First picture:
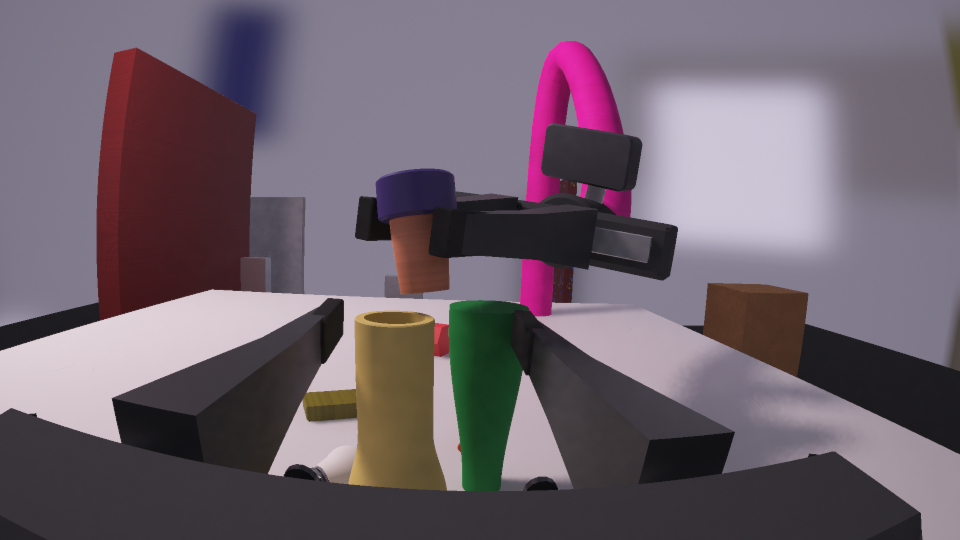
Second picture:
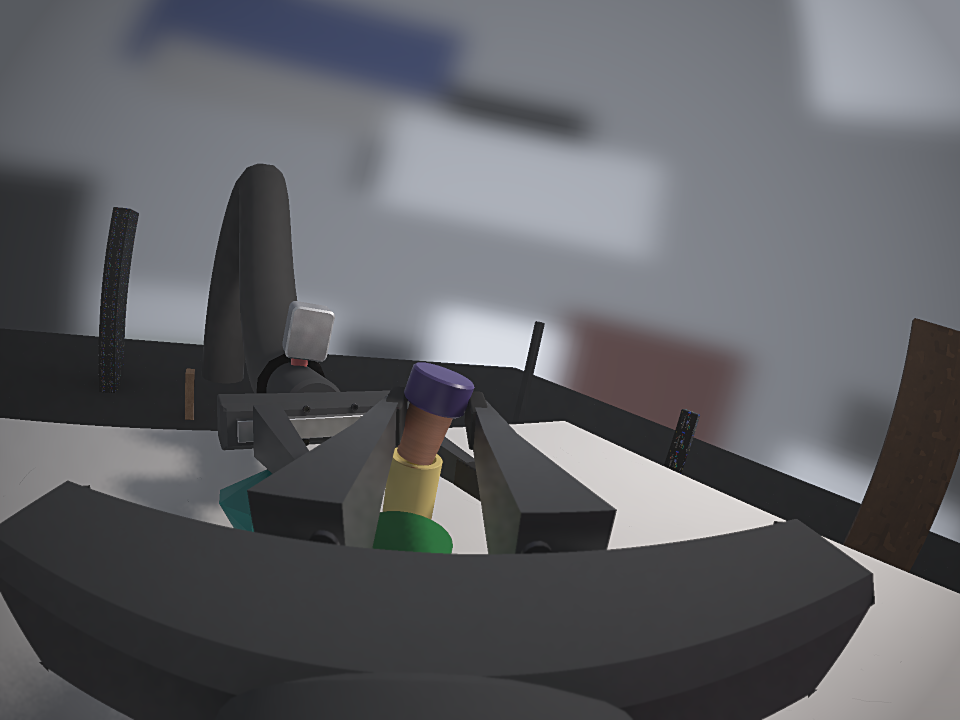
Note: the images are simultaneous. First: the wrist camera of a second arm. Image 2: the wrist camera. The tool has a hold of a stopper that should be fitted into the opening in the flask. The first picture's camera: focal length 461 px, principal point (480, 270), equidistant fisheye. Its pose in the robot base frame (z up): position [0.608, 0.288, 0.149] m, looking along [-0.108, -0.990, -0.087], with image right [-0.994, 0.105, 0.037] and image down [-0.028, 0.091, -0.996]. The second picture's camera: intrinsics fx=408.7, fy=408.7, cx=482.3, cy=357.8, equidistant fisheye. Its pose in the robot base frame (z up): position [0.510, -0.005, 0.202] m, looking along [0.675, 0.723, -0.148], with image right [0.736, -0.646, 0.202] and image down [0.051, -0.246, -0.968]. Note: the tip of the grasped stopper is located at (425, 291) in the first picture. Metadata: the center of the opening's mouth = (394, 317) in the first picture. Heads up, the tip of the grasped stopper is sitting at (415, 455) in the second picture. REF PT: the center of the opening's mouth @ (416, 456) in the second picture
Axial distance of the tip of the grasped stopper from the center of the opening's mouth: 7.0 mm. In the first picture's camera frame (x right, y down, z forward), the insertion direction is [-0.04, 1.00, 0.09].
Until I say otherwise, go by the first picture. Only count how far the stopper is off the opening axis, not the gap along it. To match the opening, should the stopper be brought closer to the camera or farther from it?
Closer

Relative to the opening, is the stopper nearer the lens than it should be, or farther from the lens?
Farther

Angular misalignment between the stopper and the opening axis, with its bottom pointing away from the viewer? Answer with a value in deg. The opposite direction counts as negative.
-6

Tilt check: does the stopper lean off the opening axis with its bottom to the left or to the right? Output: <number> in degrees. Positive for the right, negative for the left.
7
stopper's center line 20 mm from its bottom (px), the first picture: (419, 233)
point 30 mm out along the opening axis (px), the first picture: (396, 222)
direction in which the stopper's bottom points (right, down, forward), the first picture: [0.10, 1.00, 0.00]
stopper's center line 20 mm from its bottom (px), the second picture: (429, 415)
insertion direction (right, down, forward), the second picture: [-0.20, 0.97, 0.15]
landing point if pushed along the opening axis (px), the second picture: (412, 469)
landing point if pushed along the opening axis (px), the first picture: (424, 311)
